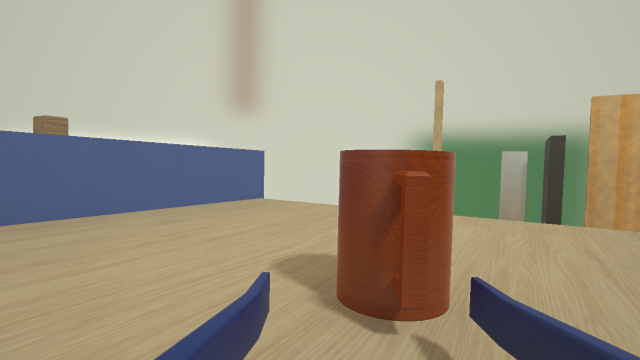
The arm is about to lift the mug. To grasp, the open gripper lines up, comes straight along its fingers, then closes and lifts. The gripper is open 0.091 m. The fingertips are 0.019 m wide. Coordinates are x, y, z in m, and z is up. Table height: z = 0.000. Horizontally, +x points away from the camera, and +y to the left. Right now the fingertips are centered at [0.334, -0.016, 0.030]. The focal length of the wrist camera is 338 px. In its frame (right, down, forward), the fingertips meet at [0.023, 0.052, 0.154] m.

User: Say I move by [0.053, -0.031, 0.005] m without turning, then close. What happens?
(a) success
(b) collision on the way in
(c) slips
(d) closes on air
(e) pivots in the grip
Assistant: a

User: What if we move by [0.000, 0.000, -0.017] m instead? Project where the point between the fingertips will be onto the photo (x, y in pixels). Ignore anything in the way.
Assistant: [368, 330]

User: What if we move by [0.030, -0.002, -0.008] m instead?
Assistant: [364, 288]

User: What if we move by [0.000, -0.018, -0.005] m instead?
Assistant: [409, 306]

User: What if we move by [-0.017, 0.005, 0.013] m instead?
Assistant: [365, 279]

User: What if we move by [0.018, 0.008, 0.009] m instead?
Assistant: [348, 262]

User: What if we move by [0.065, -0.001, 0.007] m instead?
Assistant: [356, 244]

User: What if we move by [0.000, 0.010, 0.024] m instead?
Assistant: [349, 242]
